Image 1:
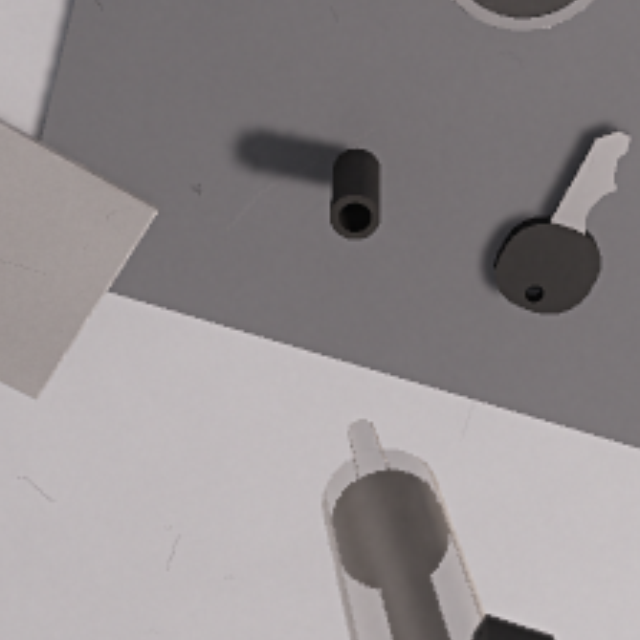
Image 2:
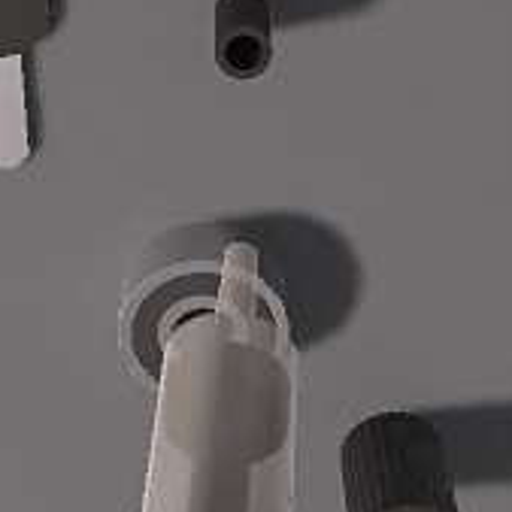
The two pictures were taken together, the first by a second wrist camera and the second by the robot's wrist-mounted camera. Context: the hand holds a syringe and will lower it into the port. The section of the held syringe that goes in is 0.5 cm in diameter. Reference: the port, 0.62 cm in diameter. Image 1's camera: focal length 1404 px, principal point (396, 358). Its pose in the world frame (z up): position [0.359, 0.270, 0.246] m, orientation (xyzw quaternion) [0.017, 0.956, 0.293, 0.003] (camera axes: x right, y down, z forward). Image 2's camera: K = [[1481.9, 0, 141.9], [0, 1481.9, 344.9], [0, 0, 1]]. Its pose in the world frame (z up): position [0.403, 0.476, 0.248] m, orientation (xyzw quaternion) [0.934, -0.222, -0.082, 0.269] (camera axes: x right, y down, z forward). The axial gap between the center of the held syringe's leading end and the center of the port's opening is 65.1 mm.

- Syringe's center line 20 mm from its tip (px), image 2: (231, 365)
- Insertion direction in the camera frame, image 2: [0.03, -0.54, 0.84]
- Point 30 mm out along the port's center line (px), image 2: (248, 129)
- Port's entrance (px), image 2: (243, 52)
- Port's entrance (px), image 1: (355, 217)
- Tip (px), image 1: (361, 431)

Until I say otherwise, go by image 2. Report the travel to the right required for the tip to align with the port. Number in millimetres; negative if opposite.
1.9

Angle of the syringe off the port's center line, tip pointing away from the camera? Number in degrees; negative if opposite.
-11

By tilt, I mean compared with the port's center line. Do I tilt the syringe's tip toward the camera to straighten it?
No.
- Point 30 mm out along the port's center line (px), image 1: (351, 304)
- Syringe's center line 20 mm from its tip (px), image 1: (382, 503)
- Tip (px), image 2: (241, 254)

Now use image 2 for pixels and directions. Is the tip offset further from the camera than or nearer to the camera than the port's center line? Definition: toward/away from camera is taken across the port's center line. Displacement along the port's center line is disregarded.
Further

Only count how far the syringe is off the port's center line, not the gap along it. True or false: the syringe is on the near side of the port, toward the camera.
False

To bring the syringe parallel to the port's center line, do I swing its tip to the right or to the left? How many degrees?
5° left

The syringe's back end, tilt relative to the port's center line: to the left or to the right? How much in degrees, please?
5° left
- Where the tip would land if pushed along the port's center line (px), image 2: (232, 60)
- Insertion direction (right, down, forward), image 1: [0.00, -0.56, 0.83]
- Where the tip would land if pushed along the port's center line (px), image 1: (366, 215)
